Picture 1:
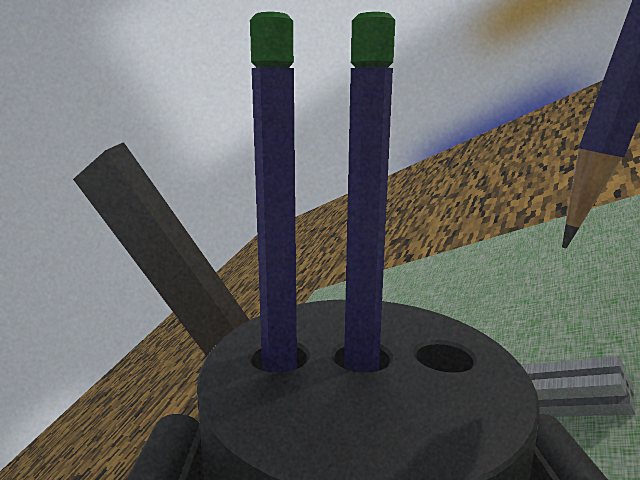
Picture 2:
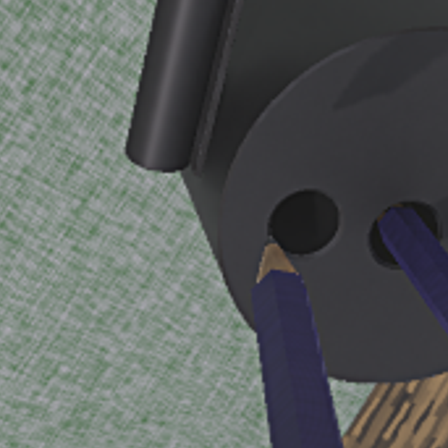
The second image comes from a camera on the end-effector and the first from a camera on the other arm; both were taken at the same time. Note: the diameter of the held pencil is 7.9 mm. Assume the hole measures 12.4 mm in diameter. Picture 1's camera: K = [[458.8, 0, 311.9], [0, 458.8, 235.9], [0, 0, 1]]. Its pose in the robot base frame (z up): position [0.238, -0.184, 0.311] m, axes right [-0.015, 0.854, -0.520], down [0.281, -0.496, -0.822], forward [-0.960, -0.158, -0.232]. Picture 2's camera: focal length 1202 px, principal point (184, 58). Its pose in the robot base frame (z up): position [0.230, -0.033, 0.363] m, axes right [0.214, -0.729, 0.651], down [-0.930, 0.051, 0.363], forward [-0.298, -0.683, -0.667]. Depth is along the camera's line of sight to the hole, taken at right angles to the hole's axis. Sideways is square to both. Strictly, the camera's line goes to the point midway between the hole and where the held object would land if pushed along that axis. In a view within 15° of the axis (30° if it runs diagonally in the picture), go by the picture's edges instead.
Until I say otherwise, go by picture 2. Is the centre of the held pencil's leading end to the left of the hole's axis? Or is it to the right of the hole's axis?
left
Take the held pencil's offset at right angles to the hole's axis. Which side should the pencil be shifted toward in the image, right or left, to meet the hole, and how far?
Right, 6.0 mm
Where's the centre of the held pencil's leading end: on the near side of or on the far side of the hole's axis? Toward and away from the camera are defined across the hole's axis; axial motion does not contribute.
near side
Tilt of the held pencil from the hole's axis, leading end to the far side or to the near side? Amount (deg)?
8 degrees to the far side
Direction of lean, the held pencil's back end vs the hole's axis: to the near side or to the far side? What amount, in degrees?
8 degrees to the near side
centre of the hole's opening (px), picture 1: (444, 355)
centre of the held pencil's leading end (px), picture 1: (564, 247)
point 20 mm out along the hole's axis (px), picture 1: (452, 271)
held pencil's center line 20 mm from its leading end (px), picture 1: (605, 138)
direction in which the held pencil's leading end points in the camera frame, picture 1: [-0.18, 0.93, 0.31]
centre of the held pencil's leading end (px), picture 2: (270, 238)
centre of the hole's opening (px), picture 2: (306, 225)
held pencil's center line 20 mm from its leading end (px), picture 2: (281, 303)
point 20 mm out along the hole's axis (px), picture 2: (340, 284)
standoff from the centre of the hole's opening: 28.8 mm
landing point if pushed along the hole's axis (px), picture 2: (228, 155)
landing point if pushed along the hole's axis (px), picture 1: (542, 384)
